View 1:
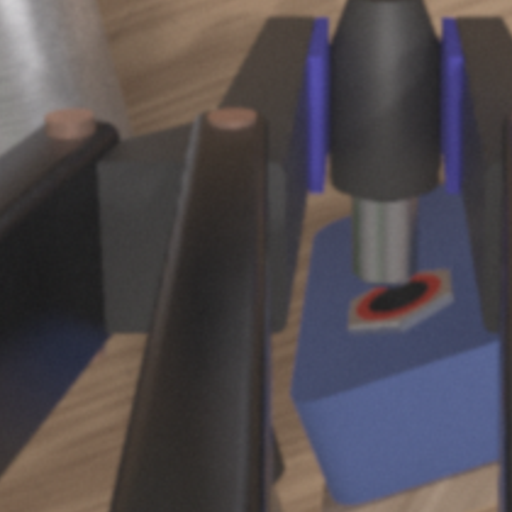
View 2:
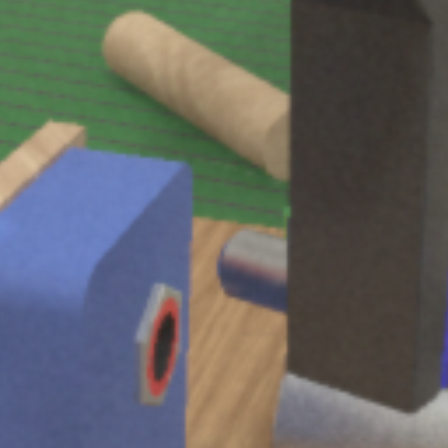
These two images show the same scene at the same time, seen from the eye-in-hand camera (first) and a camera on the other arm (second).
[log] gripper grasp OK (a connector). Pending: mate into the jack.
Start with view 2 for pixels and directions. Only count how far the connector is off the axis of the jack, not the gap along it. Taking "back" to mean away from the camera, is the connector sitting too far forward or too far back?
too far forward

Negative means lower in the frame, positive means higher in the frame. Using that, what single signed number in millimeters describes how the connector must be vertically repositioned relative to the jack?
-13 mm

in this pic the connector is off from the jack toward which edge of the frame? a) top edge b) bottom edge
a

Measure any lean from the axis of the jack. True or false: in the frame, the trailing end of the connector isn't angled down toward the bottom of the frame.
False

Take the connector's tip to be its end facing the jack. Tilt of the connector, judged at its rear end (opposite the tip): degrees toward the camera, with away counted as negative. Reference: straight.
18°
